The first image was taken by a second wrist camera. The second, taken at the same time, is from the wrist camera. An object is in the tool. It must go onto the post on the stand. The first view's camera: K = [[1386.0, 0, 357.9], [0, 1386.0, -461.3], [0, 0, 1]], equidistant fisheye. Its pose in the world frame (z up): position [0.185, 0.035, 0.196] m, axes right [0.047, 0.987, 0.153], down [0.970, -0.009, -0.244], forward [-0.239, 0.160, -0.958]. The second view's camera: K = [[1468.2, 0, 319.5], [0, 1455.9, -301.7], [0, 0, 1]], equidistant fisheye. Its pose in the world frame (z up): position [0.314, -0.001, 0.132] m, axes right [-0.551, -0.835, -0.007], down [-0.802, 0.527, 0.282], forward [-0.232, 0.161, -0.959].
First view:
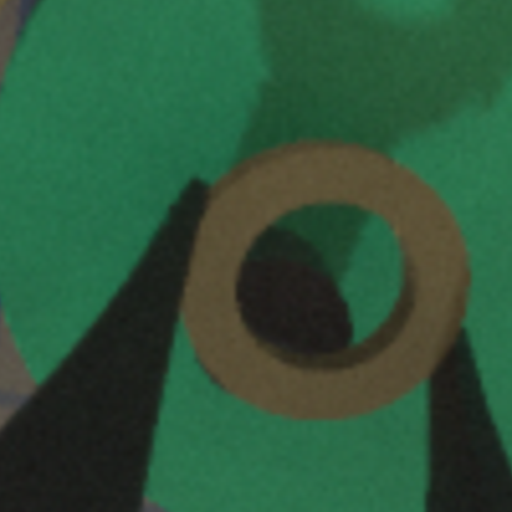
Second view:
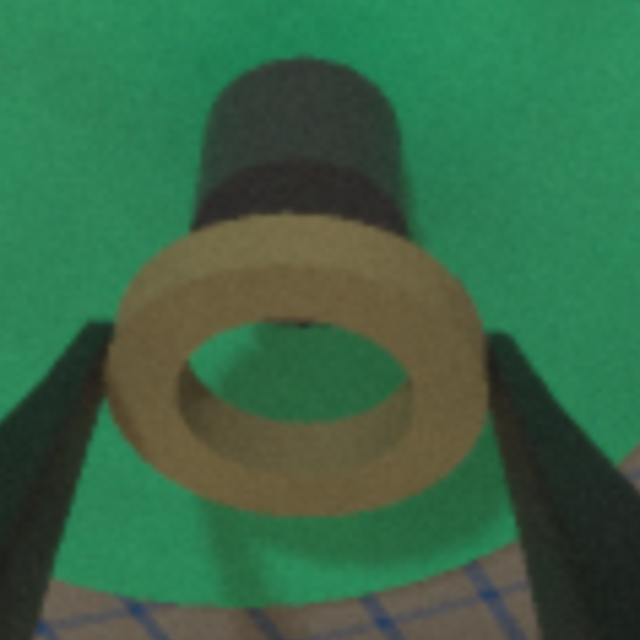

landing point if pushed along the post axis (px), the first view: [313, 267]
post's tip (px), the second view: [299, 246]
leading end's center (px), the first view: [316, 273]
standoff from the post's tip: 3.1 mm
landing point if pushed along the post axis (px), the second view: [300, 328]
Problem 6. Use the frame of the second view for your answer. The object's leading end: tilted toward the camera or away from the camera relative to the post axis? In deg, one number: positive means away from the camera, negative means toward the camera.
-3
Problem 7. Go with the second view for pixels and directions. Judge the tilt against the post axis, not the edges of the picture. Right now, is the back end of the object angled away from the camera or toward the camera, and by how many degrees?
Away from the camera, 3 degrees
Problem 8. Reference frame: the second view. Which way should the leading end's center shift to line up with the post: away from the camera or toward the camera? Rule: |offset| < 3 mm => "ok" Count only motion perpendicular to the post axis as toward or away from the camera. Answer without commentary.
toward
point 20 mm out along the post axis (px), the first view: [289, 386]
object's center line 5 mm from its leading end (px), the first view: [324, 283]
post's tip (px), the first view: [272, 333]
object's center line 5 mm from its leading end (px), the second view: [296, 385]
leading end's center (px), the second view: [299, 349]
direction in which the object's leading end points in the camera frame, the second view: [0.05, -0.33, 0.94]
